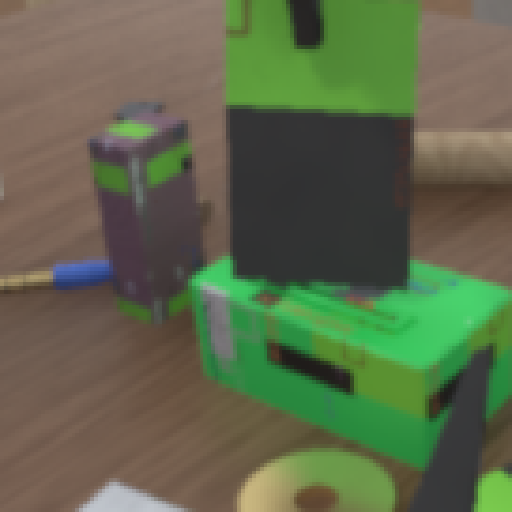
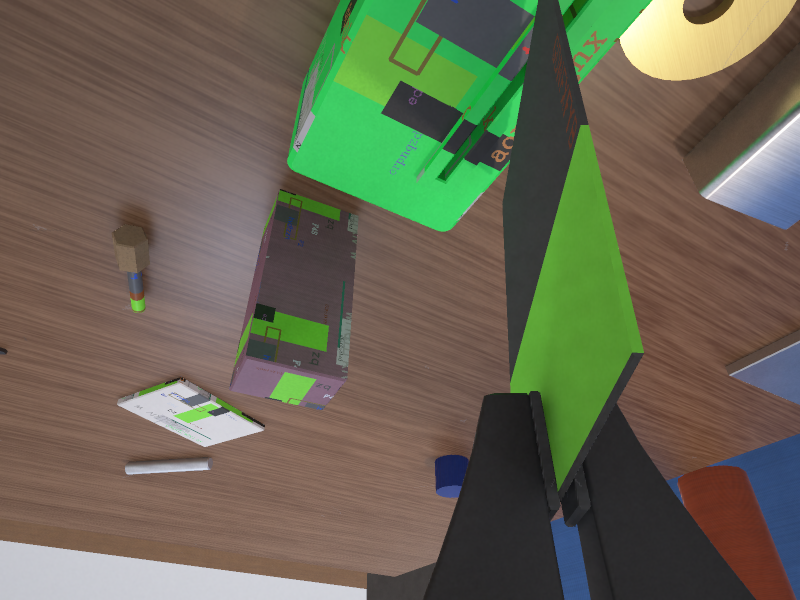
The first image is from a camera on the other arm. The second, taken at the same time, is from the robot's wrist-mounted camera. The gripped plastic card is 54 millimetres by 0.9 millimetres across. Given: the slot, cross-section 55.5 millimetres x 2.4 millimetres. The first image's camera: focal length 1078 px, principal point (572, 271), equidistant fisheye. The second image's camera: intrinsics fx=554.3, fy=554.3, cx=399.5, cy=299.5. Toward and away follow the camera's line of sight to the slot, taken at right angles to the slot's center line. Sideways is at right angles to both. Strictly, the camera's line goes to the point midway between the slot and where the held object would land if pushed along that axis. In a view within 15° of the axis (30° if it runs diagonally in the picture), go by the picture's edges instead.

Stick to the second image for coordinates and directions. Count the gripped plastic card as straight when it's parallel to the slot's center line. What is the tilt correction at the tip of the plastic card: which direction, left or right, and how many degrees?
Left, 4°
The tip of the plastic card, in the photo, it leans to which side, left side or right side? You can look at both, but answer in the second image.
right
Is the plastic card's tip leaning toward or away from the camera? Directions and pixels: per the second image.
It's leaning away from the camera.
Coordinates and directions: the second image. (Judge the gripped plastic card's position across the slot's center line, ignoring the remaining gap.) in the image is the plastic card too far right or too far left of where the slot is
too far right
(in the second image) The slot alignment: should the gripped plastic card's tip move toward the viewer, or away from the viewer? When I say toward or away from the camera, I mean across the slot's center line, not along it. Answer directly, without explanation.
toward
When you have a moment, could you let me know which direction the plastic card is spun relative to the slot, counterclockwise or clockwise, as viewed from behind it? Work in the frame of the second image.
Counterclockwise
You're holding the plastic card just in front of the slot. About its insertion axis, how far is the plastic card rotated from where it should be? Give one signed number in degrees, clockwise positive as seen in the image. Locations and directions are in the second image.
-29°
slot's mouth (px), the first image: (321, 292)
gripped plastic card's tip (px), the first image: (319, 284)
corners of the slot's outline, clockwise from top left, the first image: (252, 271), (257, 267), (397, 316), (392, 320)
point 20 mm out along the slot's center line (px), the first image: (316, 233)
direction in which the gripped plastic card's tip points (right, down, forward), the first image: [-0.09, 0.91, 0.40]
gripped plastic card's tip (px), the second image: (521, 104)
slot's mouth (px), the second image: (509, 93)
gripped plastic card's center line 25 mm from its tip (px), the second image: (528, 173)
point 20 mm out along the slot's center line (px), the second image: (522, 149)
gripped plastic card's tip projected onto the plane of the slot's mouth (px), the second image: (519, 93)
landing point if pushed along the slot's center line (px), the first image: (320, 296)
